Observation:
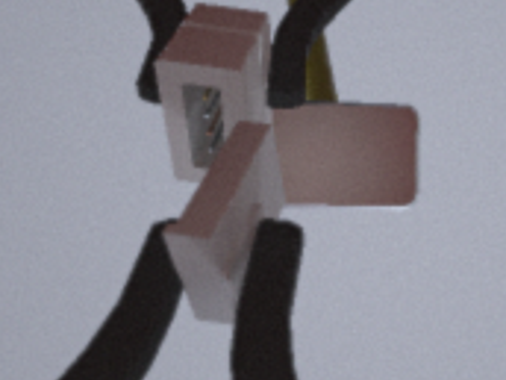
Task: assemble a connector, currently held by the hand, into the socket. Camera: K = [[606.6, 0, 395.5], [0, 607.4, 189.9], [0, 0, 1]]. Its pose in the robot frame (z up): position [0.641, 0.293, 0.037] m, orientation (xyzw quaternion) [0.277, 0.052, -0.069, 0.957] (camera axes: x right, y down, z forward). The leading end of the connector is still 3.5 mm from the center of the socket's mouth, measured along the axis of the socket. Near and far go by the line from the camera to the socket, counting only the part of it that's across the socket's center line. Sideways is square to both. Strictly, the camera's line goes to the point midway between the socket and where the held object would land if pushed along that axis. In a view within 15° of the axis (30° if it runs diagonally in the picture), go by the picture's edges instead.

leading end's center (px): [263, 163]
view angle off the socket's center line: 42 deg
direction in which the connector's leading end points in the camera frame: [0.17, -0.67, 0.72]
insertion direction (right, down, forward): [0.06, -0.67, 0.74]
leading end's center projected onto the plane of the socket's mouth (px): [267, 151]
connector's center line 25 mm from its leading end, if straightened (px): [228, 263]

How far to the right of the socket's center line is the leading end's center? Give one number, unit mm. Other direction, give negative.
+12

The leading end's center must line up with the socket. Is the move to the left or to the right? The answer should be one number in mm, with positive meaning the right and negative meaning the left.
-12

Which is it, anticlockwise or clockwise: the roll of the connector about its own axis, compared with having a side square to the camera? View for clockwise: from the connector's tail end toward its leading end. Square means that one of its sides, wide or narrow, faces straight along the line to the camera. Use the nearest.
anticlockwise

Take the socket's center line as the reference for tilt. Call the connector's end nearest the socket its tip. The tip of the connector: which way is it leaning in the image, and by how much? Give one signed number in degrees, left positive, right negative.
-5°

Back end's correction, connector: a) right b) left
a

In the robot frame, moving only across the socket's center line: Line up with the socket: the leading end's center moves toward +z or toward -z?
-z

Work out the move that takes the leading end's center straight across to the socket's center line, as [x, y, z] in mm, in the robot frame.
[-11.8, -0.7, -2.8]

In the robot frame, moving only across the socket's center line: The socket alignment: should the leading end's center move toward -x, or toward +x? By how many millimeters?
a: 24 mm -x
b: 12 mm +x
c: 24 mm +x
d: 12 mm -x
d

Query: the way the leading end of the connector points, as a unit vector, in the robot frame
[0.10, -0.97, 0.23]

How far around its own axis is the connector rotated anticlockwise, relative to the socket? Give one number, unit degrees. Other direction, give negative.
+7

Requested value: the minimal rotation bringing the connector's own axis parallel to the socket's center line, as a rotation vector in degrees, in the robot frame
[-1, -2, -6]
